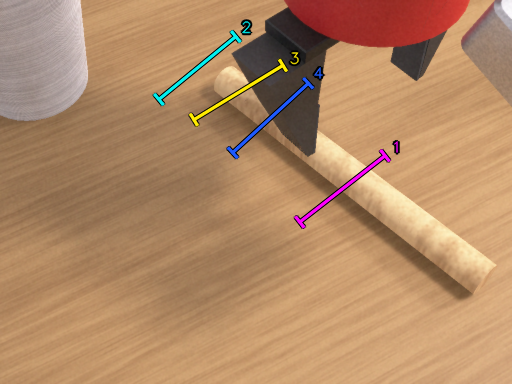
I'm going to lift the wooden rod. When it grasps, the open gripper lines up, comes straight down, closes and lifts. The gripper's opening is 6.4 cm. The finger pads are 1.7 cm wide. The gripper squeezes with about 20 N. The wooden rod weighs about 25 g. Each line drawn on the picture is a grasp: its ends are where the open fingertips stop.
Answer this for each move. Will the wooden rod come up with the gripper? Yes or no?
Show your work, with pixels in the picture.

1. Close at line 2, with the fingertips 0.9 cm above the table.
Open fingertips: (158, 99) and (235, 36)
Way in: clear.
Between the pads: nothing. They close 0.9 cm to the side of it.
Answer: No
